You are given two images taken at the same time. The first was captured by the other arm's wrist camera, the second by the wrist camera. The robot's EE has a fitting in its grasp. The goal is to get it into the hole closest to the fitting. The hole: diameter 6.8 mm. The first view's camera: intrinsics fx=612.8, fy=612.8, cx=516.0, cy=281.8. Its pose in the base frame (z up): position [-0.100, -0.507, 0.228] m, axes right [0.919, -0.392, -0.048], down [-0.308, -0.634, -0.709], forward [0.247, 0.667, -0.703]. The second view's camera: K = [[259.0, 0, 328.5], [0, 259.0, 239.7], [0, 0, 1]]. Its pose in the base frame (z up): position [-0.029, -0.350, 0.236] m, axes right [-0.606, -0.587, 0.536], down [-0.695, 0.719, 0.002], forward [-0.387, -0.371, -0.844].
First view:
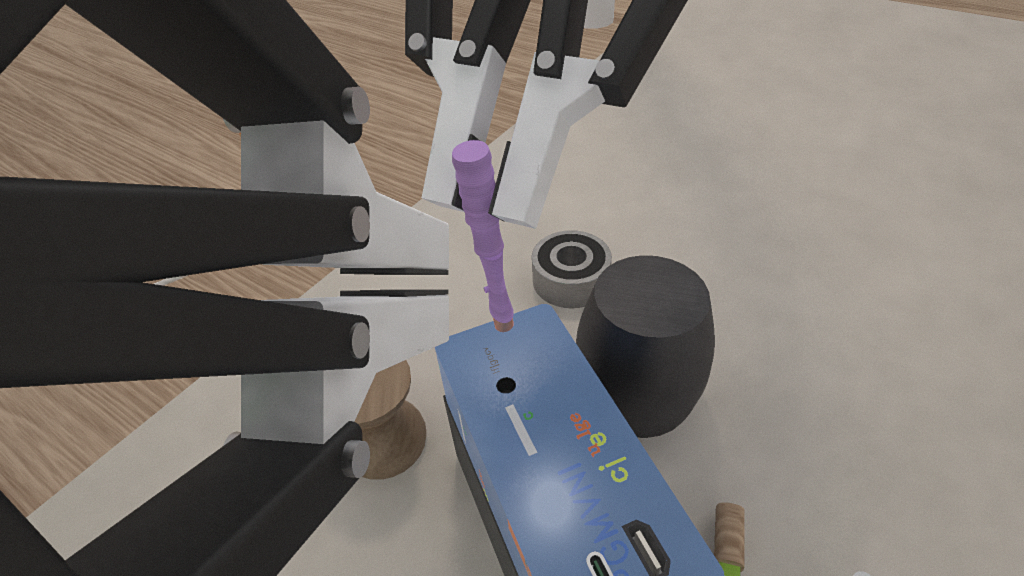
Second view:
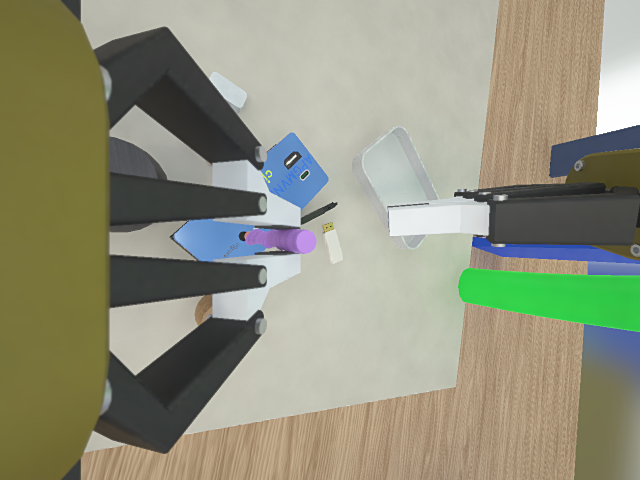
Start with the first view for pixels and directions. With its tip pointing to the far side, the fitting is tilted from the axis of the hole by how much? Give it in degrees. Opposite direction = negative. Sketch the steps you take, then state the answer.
Tip at (504, 325)
50 mm back along its center line: (481, 206)
If it were straight, that would be at (492, 201)
The difference has a component of 3.4 px to the near side
At about 2.29 px/mm, that's 3.4 / 2.29 = 1.5 mm
Its rear end leans asin(1.5 / 50) = 2° that way, so its tip points to the far side
=> 2

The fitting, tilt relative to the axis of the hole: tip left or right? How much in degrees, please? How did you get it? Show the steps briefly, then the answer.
Tip at (504, 325)
50 mm back along its center line: (481, 206)
If it were straight, that would be at (492, 201)
The difference has a component of 11.7 px left
At about 3.76 px/mm, that's 11.7 / 3.76 = 3.1 mm
Its rear end leans asin(3.1 / 50) = 4° that way, so its tip points right
=> 4 deg right

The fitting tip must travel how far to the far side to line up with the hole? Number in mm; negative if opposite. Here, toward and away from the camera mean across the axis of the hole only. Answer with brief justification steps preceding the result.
The first view: tip at (504, 325), hole at (506, 385)
The second view: tip at (249, 236), hole at (243, 236)
Let g be the gap along the axis, d the offset away from the first view's camera, and s the offset to the right in the first view
s ≈ 1.3 mm
In the first view it looks 19.2 mm out along the axis: 0.59 g + 0.81 d = 19.2
In the second view it looks 3.3 mm out along the axis: 0.25 g - 0.88 d - 0.41 s = 3.3
Solving: g = 27.7 mm, d = 3.5 mm
=> -3.5

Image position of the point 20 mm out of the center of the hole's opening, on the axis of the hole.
(502, 349)

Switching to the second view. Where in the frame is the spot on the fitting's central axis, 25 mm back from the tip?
(265, 237)

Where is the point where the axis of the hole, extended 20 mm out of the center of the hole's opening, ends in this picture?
(251, 235)

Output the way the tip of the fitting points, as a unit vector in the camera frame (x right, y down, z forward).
[-0.58, -0.04, 0.81]

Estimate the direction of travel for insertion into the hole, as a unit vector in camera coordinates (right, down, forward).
[-0.54, 0.00, 0.84]

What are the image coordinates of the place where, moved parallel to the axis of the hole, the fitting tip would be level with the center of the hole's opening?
(238, 236)

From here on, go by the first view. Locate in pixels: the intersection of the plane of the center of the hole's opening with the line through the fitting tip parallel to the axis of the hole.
(509, 376)
